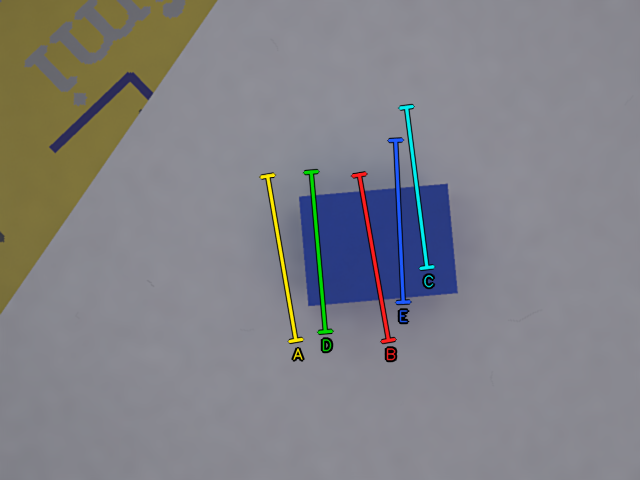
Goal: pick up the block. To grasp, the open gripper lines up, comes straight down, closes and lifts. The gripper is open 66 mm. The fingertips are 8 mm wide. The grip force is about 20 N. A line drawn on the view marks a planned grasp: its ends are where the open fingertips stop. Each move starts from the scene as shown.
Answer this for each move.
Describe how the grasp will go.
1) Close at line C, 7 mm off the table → A finger hits the block on the way in.
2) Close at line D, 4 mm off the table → It's held firmly, and lifts cleanly.
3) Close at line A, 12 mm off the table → The fingers miss it, and close on air.
